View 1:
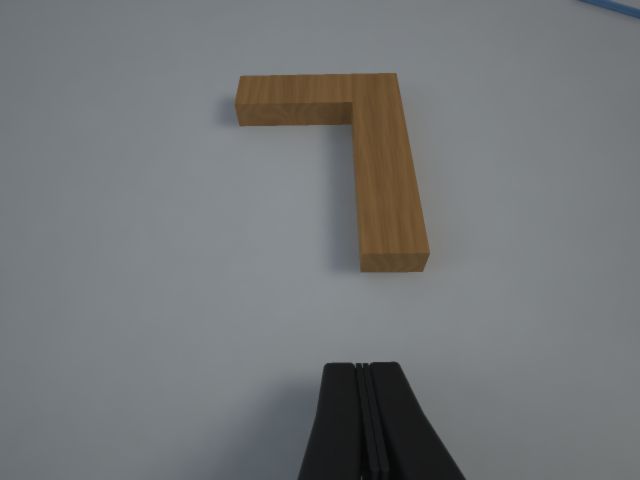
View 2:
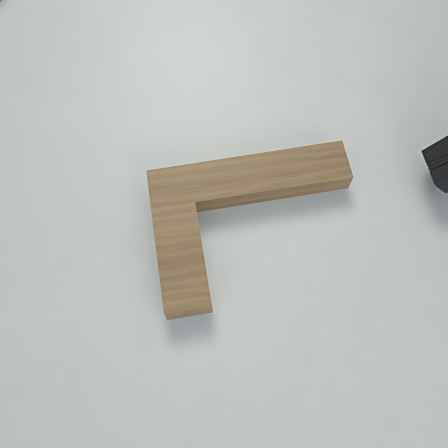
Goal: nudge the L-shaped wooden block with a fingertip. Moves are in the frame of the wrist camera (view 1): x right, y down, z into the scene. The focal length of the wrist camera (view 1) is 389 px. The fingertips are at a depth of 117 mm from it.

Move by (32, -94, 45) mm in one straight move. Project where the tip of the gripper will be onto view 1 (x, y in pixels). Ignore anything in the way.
(425, 125)

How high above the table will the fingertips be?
25 mm

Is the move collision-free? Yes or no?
No

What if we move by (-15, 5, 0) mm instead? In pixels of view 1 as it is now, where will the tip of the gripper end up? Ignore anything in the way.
(313, 409)

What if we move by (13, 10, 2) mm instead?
(403, 423)

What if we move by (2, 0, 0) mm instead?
(368, 391)
